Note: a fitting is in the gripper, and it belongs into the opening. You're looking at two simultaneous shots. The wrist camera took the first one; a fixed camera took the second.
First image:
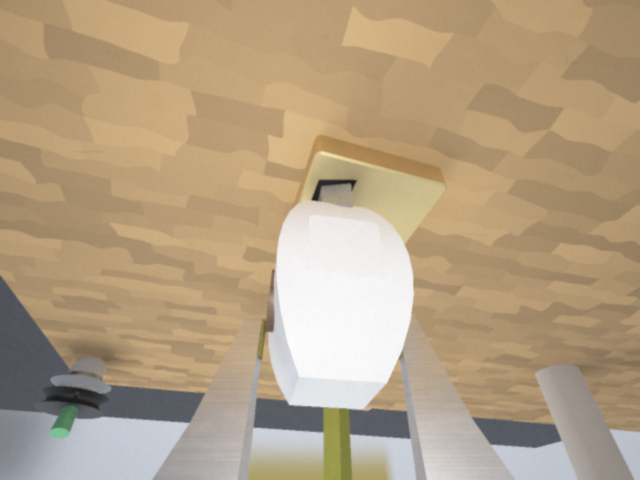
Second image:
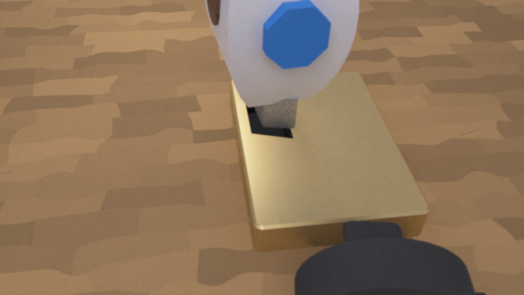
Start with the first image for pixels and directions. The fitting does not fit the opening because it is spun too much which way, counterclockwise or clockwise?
counterclockwise
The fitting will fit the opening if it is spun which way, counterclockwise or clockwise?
clockwise
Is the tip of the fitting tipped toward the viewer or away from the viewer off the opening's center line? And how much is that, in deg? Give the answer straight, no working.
0 degrees
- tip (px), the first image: [330, 206]
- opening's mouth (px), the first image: [327, 205]
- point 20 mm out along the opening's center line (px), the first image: [327, 235]
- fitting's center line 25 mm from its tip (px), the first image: [330, 245]
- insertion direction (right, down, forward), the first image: [0.01, -0.75, 0.66]
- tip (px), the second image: [269, 108]
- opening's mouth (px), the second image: [266, 111]
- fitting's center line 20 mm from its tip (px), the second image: [271, 69]
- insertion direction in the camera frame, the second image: [-0.03, 0.74, 0.67]
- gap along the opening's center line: 1.1 mm
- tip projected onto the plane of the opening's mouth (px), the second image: [269, 110]
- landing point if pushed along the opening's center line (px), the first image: [330, 205]
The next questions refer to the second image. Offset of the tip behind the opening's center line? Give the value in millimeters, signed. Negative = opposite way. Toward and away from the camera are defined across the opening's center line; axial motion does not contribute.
+0.8
